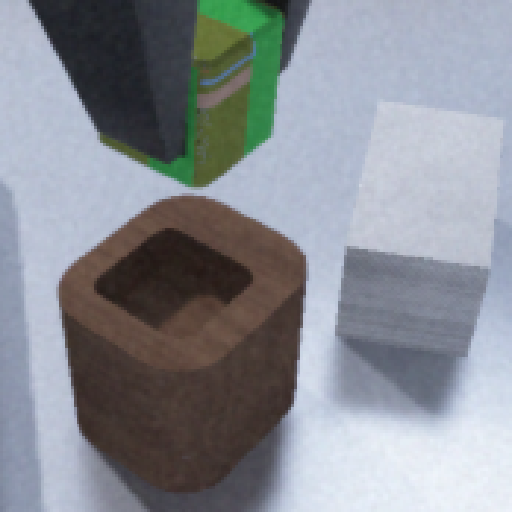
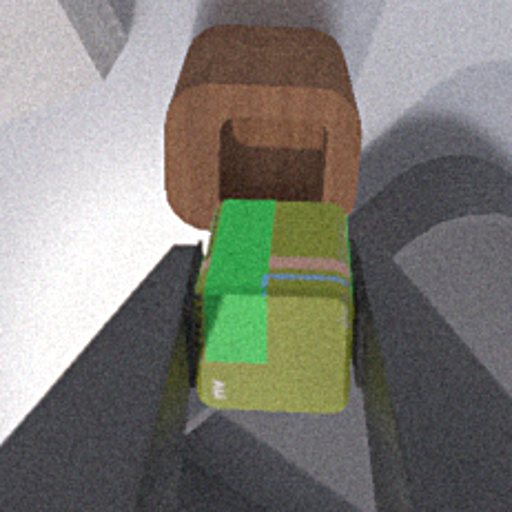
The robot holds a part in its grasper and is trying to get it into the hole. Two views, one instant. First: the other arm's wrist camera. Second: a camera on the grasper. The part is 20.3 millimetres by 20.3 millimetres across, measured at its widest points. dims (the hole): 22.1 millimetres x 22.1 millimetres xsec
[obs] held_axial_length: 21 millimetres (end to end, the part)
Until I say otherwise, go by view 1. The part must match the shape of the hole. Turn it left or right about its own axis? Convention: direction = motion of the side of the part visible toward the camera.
left

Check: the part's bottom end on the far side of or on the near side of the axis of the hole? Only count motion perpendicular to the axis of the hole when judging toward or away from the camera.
near side

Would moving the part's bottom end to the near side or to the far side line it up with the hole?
far side

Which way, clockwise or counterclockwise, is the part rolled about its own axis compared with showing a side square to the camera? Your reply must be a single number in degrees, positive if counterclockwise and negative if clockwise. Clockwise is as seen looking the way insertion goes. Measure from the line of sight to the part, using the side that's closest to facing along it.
-36

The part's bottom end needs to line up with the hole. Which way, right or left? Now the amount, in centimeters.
left, 0.3 cm

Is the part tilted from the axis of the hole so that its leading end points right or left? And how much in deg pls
left, 3 degrees
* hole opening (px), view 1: (174, 281)
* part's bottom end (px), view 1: (186, 138)
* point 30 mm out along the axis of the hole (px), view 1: (169, 143)
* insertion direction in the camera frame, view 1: [-0.02, 0.65, 0.76]
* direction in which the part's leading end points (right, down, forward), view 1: [-0.07, 0.68, 0.73]
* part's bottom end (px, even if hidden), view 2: (280, 254)
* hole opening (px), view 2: (272, 166)
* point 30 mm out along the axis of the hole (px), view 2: (271, 261)
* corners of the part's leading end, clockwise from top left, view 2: (219, 200), (341, 204), (338, 304), (223, 300)
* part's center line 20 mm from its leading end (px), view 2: (272, 351)
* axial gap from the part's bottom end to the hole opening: 3.4 cm
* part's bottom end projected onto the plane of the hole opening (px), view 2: (279, 146)
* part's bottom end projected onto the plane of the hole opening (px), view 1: (189, 296)

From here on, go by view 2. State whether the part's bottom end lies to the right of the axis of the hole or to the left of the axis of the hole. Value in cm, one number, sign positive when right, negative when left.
0.2

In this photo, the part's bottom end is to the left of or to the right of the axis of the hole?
right

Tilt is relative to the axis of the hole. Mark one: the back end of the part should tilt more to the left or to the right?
right
